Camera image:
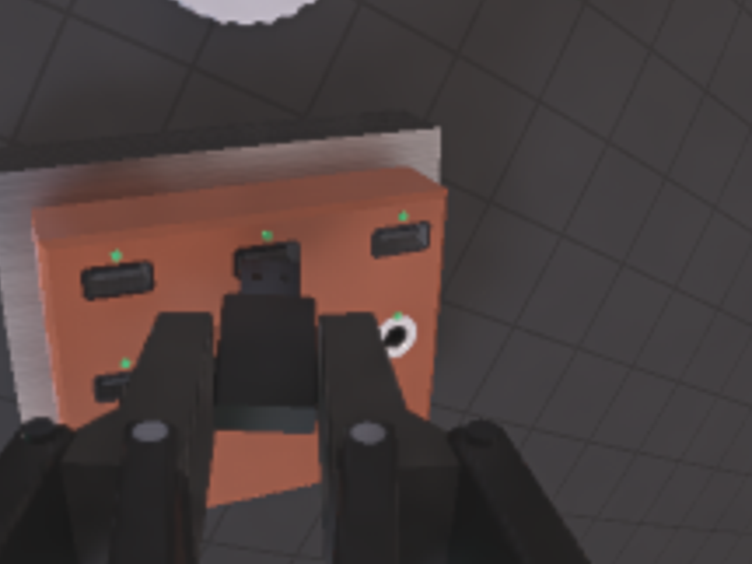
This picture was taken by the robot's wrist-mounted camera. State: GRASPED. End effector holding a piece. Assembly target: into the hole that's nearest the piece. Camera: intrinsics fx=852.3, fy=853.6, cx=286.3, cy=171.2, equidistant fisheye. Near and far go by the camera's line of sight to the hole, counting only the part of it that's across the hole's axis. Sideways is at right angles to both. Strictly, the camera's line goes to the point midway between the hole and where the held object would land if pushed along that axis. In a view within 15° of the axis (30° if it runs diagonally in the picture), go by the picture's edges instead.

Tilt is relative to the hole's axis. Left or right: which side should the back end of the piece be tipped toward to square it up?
Right
